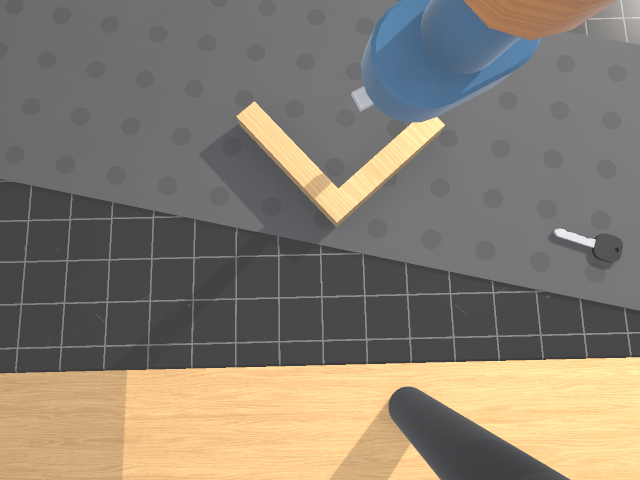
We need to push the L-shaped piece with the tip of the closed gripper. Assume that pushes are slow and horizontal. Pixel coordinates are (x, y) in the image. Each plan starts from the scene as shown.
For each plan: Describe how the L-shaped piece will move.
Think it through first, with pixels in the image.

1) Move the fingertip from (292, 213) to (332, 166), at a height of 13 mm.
Center of mass: (338, 162)
Looking along the push, its line passes 1 mm left of the center of mass.
That leaves almost no lever to turn it.
Answer: It slides along with almost no turn.

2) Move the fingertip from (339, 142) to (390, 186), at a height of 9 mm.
Center of mass: (338, 162)
Looking along the push, its line passes 13 mm left of the center of mass.
Pushing on the left turns it clockwise.
Answer: It slides, and turns clockwise by about 10° (seen from above).

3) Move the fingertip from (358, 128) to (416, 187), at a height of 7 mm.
Center of mass: (338, 162)
Looking along the push, its line passes 33 mm left of the center of mass.
Pushing on the left turns it clockwise.
Answer: It slides, and turns clockwise by about 25° (seen from above).
